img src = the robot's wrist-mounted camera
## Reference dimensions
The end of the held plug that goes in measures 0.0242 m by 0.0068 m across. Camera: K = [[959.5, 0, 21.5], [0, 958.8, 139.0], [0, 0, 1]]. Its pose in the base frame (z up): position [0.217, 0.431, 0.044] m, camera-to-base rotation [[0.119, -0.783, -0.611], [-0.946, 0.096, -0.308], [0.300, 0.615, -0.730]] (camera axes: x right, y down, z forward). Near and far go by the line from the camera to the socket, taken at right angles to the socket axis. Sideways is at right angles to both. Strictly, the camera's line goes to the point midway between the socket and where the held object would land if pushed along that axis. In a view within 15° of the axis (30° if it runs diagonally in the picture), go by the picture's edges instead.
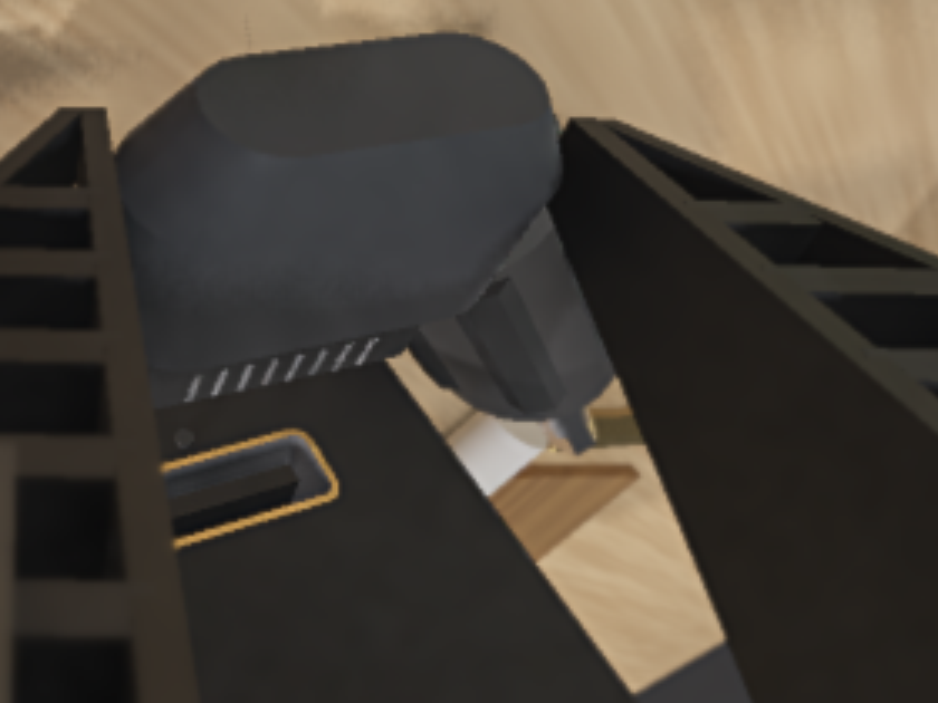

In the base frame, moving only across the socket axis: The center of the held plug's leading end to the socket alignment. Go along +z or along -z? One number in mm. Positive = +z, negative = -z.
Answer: -3
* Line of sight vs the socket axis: 32°
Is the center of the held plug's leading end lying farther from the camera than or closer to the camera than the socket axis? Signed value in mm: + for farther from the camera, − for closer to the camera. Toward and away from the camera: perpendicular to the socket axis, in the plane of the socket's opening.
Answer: -4
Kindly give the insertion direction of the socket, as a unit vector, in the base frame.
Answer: [-0.99, -0.10, 0.00]
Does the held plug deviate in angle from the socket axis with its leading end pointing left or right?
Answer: Left
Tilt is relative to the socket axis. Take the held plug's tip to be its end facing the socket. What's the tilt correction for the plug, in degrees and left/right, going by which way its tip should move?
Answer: 6° right
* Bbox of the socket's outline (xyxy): [84, 432, 336, 560]
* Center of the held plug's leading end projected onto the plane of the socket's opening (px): (204, 526)
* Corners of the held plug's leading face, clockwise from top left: (97, 340), (365, 288), (408, 355), (127, 416)
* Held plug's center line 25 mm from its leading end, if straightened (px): (325, 96)
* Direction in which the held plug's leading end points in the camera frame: [-0.09, 0.71, 0.70]
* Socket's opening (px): (211, 492)
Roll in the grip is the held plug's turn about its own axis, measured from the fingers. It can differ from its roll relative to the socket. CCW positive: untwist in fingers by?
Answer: -17°
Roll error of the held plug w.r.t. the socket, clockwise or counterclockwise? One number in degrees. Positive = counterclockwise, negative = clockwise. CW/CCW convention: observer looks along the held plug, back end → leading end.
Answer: -1
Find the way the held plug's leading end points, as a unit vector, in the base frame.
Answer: [-0.99, -0.06, -0.10]
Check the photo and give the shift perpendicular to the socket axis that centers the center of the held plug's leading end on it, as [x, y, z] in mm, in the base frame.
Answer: [0.2, -2.2, -3.0]
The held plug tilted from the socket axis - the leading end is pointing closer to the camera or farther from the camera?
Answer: Farther
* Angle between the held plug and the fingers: 84°
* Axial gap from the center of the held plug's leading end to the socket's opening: 28 mm
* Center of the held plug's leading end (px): (254, 348)
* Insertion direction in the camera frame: [-0.02, 0.77, 0.64]
